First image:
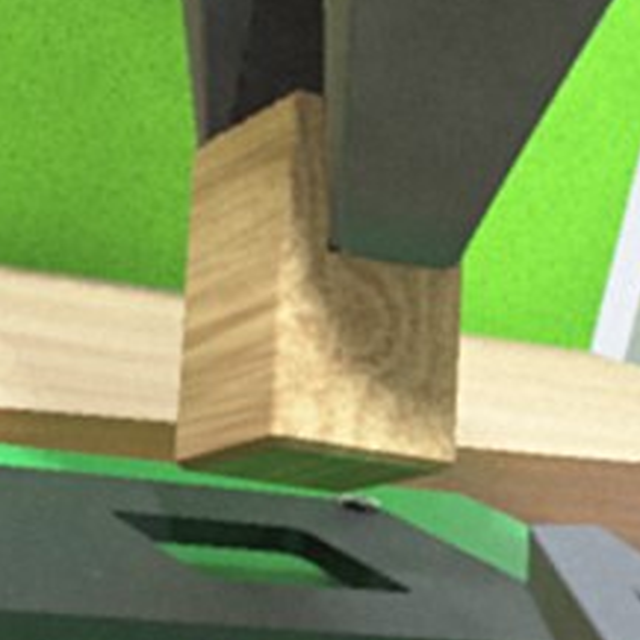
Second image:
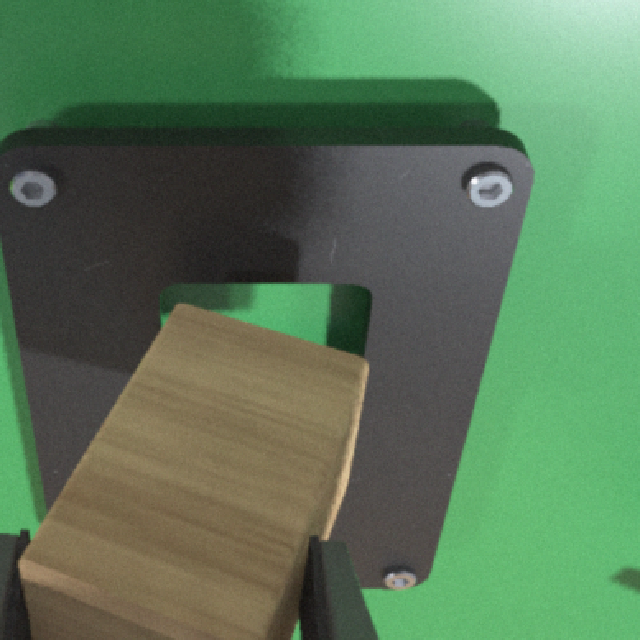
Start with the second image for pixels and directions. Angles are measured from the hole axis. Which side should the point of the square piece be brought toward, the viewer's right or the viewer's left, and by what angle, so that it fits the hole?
The viewer's left, 22°
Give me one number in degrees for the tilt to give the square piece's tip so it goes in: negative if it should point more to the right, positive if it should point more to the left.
+22°
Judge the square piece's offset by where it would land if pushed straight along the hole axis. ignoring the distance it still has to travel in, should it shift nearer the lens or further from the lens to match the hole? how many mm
further from the lens, 4.8 mm
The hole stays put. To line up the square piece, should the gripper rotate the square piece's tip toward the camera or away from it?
Rotate the tip 4° toward the camera.
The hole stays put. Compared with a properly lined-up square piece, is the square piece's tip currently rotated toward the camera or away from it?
The tip is rotated 4° away from the camera.
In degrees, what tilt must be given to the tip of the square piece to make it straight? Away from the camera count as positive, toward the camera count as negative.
-4°
